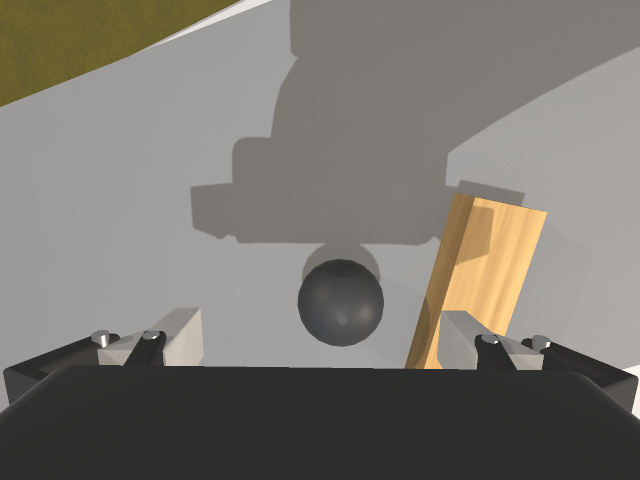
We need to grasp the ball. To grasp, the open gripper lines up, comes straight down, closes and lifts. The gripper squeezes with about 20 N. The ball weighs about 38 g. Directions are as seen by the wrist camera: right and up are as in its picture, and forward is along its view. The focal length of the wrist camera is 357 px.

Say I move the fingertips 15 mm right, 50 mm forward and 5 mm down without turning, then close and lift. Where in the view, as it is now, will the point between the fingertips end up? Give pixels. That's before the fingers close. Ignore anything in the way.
(348, 317)

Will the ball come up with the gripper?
No

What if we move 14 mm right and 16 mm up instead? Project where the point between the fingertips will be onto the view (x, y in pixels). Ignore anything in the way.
(358, 292)

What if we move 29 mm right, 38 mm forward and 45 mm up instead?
(379, 219)
